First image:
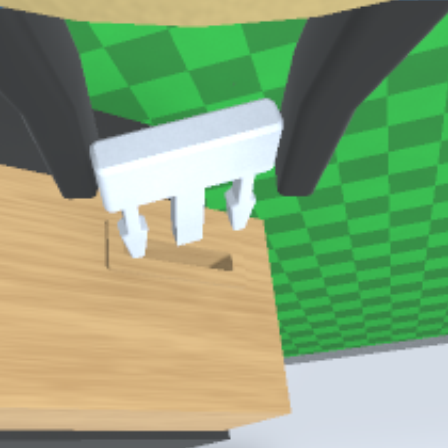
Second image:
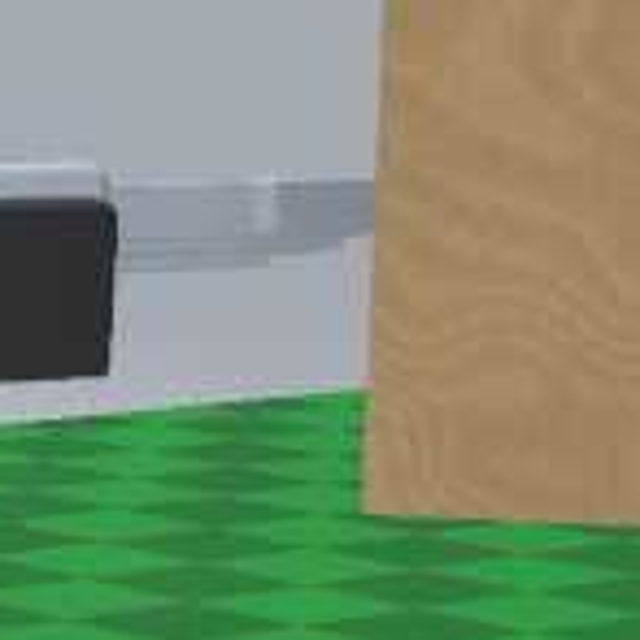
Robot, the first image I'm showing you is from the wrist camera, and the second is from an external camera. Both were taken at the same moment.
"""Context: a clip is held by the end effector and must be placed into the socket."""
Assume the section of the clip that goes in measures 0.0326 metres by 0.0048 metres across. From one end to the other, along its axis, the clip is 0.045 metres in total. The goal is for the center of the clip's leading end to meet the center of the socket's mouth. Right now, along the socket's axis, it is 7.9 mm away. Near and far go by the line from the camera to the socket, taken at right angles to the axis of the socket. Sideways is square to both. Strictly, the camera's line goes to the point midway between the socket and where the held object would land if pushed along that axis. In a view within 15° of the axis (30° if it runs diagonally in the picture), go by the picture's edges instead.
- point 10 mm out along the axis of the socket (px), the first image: (201, 239)
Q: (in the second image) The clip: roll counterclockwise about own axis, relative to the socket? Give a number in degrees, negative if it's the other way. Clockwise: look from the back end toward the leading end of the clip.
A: 12
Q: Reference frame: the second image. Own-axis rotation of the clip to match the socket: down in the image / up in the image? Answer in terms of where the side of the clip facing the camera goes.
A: down
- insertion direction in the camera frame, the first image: [-0.51, 0.41, 0.76]
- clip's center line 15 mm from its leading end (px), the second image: (172, 228)
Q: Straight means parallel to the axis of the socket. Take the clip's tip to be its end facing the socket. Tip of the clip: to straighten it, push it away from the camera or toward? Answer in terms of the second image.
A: Toward
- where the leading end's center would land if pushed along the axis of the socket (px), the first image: (170, 246)
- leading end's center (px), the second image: (326, 224)
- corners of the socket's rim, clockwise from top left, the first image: (122, 234), (231, 253), (233, 271), (123, 254)
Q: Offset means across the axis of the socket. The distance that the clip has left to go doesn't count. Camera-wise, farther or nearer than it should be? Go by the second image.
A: Nearer
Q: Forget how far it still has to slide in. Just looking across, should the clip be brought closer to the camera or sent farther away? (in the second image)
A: farther away
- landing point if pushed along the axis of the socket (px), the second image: (414, 227)
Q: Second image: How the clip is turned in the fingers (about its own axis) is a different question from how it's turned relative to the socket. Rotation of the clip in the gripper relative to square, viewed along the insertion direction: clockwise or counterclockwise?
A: Counterclockwise
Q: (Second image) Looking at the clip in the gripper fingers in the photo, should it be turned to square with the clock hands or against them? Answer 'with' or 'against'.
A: with
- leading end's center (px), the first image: (186, 234)
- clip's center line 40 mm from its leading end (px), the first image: (187, 147)
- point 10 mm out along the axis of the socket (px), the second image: (306, 202)
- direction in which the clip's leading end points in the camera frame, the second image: [0.84, 0.01, 0.54]
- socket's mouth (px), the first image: (180, 253)
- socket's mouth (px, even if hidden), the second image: (417, 207)
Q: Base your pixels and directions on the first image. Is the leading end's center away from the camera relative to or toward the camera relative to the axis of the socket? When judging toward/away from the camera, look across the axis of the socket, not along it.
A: toward
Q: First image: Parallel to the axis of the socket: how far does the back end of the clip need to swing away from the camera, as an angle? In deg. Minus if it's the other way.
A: 26
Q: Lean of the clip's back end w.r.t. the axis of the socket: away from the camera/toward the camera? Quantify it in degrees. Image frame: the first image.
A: toward, 26°
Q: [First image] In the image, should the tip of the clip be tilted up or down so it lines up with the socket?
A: up
